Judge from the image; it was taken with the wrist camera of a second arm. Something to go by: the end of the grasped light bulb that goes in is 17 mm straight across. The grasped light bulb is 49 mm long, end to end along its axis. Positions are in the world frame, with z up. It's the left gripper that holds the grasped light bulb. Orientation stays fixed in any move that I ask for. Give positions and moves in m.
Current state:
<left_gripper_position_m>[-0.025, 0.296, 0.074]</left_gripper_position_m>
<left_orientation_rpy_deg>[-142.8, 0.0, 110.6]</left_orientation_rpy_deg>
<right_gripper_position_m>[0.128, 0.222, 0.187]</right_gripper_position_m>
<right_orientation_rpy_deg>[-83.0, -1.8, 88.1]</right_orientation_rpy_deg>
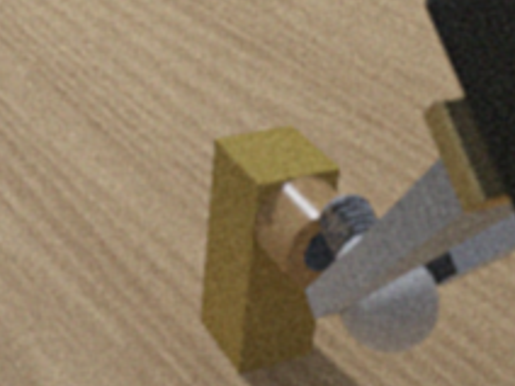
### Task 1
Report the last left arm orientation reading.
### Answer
[-142.8, 0.0, 110.6]
